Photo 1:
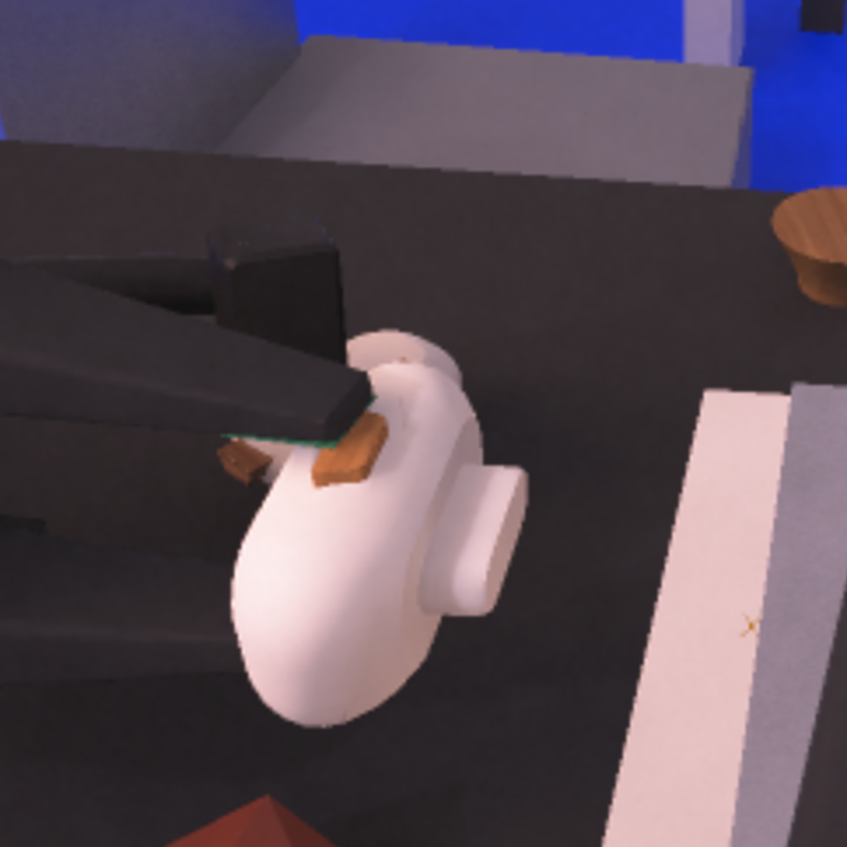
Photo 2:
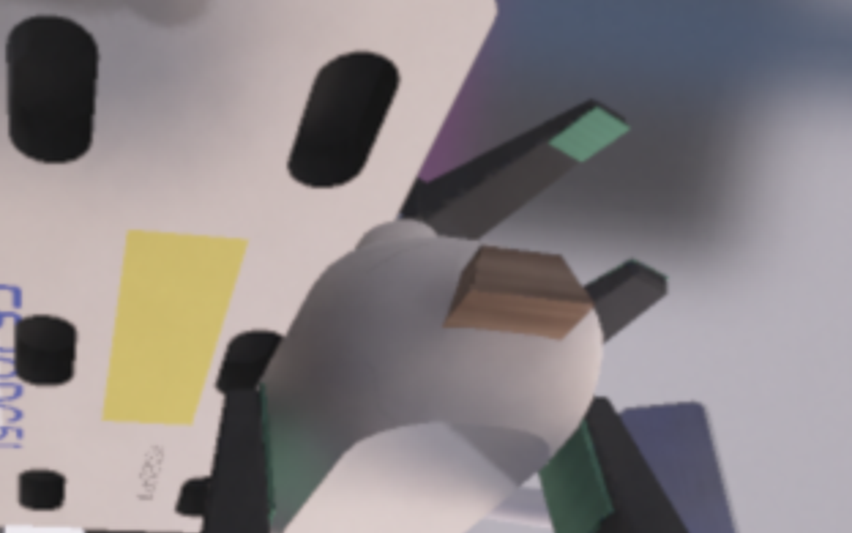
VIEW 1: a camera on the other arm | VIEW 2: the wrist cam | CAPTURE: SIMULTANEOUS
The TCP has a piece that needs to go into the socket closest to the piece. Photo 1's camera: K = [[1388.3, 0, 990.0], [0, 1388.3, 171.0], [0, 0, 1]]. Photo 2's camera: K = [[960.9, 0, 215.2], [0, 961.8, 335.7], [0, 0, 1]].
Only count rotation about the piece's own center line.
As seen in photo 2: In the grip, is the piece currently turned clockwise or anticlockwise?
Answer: clockwise

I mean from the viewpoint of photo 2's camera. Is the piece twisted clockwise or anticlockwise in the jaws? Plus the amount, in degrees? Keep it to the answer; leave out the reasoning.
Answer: clockwise, 8.5°

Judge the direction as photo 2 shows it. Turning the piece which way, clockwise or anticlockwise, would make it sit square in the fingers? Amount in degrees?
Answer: anticlockwise, 8.5°
